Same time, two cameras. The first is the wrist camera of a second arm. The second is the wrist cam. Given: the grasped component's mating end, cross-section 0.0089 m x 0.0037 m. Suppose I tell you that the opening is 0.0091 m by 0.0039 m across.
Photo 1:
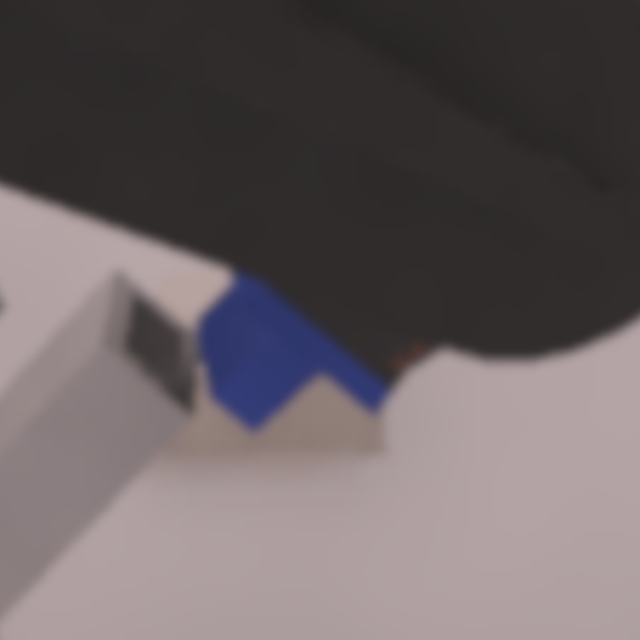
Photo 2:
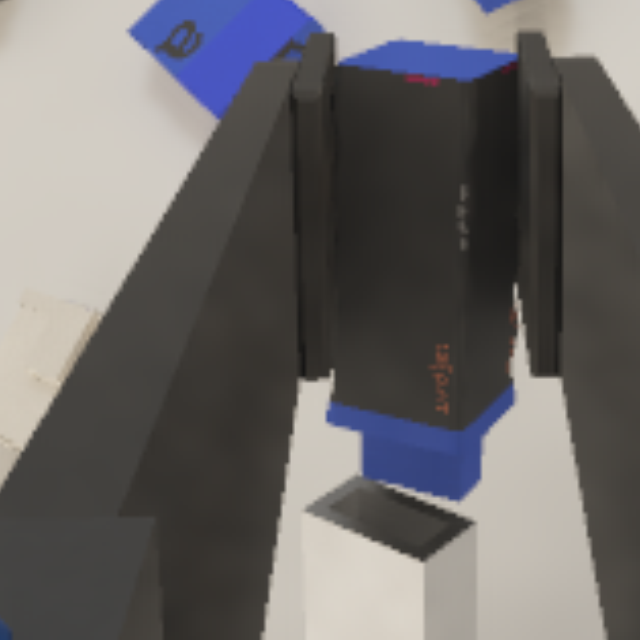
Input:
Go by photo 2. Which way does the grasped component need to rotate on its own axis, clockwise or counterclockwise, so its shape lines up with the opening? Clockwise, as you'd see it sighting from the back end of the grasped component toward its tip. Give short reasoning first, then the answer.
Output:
Across its tip, its midline runs from (373, 468) to (469, 492)
Matched to the opening, that would run from (379, 464) to (463, 497)
So it's rolled about 12° counterclockwise
Final answer: clockwise
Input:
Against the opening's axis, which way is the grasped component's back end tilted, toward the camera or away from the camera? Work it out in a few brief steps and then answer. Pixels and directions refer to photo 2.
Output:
If it were straight, the grasped component would be seen about 60° from end-on
It's seen about 63° from end-on
Its back end leans 63 - 60 = 3° away from the camera, so its tip points toward the camera
Final answer: away
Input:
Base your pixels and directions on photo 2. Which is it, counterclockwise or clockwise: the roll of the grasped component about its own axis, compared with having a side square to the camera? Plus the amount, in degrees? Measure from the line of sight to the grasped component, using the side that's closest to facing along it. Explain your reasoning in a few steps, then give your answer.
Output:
Across its tip, its midline runs from (373, 468) to (469, 492)
Square to the camera, that would run from (367, 478) to (473, 481)
So it's rolled about 25° clockwise
Final answer: 25° clockwise
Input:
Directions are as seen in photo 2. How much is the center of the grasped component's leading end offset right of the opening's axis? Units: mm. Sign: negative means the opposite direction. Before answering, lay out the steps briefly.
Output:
Tip at (420, 480), opening at (388, 516)
Gap along the axis ≈ 0.9 mm
Pushed straight in, it lands at (420, 490)
Its miss has a component of 33.0 px right
Scale that way ≈ 12.73 px/mm
Offset = 33.0 / 12.73 = 2.6 mm
Final answer: 2.6
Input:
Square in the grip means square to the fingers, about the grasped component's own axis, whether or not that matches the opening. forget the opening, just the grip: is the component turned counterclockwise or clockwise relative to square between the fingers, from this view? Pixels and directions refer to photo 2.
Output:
clockwise
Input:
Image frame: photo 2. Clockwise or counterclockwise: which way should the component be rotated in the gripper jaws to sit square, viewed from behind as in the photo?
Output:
Counterclockwise
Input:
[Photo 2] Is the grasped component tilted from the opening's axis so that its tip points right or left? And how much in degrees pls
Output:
2° left
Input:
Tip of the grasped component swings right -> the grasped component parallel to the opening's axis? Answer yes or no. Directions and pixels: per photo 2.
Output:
yes
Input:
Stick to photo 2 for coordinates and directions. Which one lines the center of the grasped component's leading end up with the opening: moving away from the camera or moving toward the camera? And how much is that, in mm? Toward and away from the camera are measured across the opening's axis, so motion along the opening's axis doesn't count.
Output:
3.6 mm toward
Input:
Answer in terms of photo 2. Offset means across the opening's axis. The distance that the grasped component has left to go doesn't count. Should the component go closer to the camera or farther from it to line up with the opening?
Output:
Closer
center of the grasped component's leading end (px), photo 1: (222, 377)
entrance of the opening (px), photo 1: (154, 340)
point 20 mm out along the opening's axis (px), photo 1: (389, 88)
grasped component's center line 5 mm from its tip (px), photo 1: (284, 320)
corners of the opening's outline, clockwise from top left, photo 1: (133, 290), (183, 332), (175, 392), (123, 349)
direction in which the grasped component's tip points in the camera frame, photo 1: [-0.69, 0.63, 0.36]
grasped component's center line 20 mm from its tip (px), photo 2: (426, 238)
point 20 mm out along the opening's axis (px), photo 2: (383, 272)
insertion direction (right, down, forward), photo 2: [0.02, 0.98, 0.22]
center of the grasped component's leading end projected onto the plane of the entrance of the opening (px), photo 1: (212, 387)
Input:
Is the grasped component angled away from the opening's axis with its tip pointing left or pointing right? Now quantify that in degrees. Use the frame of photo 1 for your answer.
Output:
3° left
